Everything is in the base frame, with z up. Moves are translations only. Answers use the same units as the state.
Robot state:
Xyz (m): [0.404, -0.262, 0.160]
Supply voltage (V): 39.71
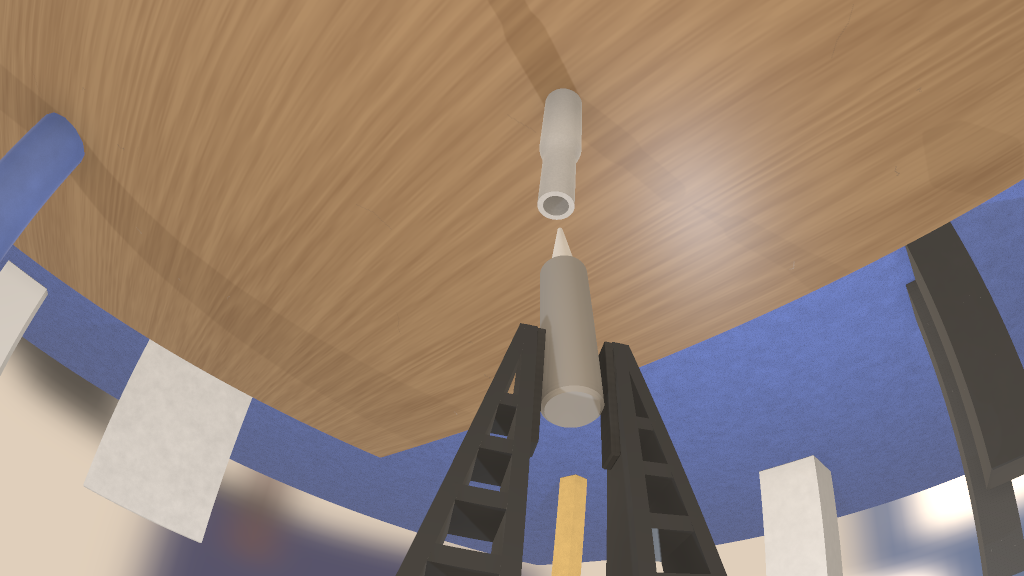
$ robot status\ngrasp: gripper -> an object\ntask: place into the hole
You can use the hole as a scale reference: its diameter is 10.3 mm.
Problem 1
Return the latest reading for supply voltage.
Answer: 39.71 V

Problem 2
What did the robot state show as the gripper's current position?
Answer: [0.404, -0.262, 0.160]
